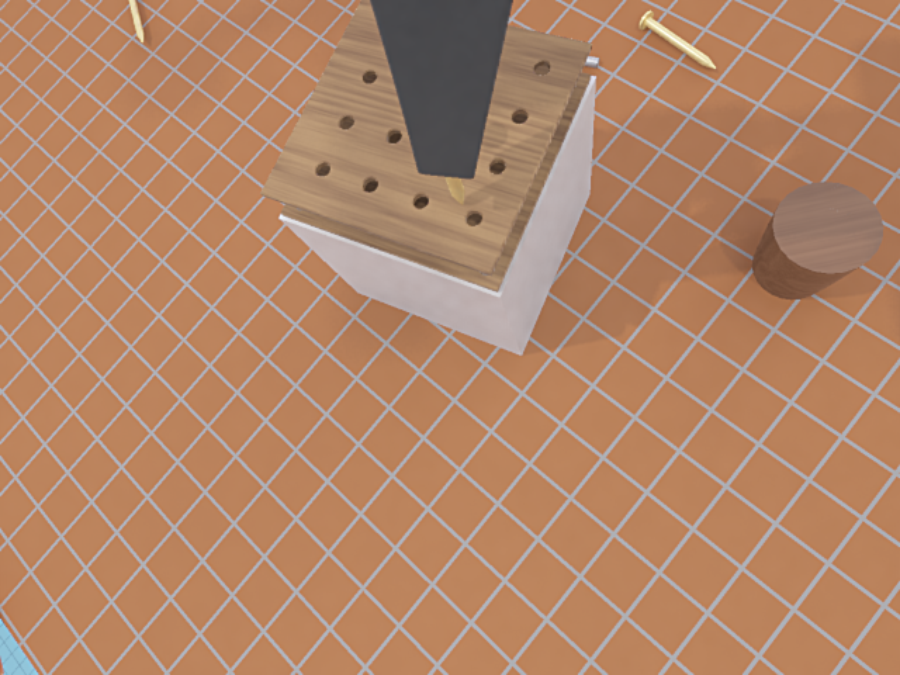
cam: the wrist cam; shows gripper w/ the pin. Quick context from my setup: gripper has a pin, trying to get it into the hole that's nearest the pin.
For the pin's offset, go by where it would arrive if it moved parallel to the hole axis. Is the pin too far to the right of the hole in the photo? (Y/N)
N
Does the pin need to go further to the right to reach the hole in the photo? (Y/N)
Y
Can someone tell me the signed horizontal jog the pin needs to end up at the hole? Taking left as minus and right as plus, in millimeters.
+2 mm
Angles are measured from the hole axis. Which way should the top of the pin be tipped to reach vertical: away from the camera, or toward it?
toward
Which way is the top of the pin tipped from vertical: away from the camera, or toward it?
away
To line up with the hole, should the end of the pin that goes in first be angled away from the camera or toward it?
away
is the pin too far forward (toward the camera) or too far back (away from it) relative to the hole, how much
too far back, 5 mm
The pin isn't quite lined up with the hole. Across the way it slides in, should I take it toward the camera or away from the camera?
toward
